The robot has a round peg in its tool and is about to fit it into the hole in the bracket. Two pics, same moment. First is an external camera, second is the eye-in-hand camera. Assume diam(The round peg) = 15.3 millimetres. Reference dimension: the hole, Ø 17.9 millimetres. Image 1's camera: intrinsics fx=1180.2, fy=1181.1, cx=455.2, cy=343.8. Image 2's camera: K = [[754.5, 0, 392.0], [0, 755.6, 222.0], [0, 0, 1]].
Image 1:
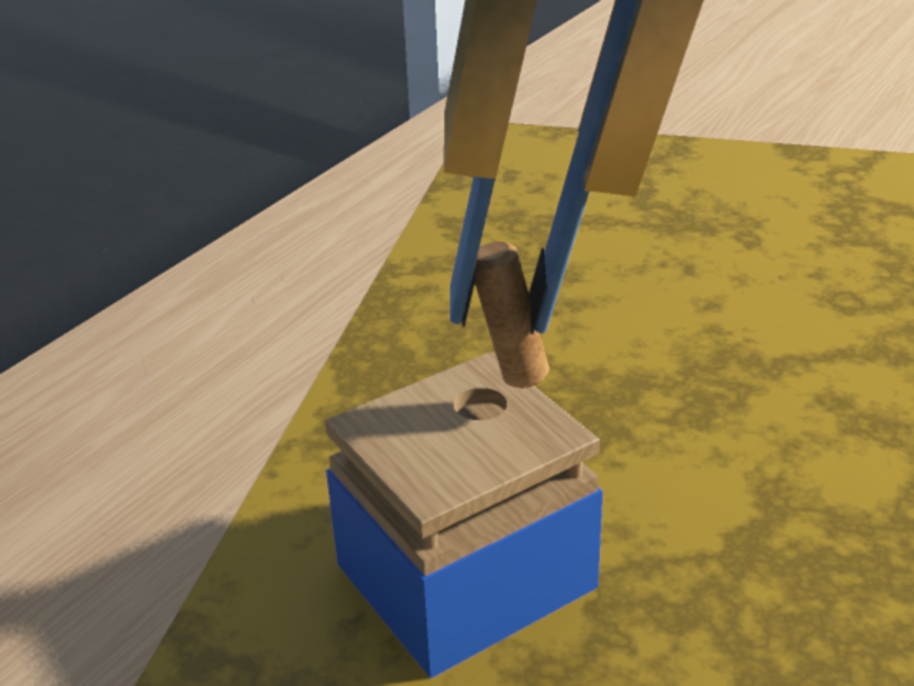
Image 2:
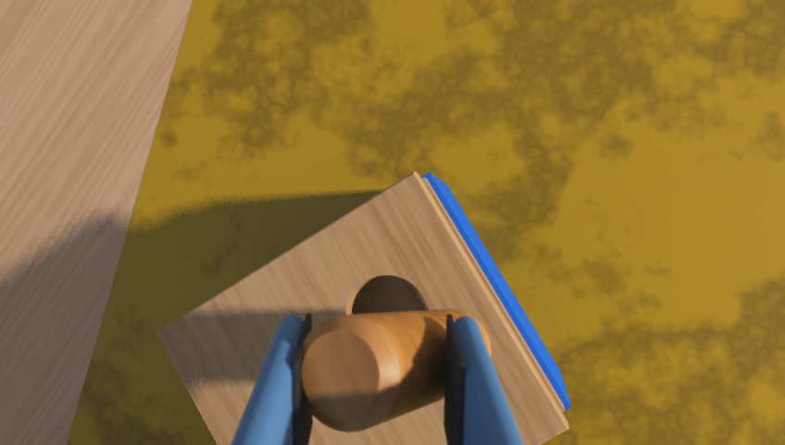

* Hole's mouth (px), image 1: (480,403)
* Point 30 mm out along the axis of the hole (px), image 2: (355,336)
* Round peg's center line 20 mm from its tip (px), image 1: (512,326)
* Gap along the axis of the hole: 13 mm
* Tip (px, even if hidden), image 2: (454,349)
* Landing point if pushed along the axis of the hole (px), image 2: (460,340)

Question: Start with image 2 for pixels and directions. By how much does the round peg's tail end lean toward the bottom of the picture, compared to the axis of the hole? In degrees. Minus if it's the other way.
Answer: -3.9

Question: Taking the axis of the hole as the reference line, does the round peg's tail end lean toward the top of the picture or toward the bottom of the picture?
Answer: Up
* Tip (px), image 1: (527,378)
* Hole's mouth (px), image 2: (386,318)

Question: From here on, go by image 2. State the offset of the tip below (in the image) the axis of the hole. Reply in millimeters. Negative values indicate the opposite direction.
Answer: 4

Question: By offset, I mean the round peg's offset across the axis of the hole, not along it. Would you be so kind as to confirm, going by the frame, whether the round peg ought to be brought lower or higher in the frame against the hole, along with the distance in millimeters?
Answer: Higher, 4 mm
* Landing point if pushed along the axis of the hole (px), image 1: (527,409)

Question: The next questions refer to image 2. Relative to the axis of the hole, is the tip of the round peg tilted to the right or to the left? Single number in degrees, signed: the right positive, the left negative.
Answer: 13.0
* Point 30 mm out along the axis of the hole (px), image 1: (478,329)
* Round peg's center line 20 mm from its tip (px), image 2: (416,357)
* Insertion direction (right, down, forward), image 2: [0.17, 0.02, 0.99]
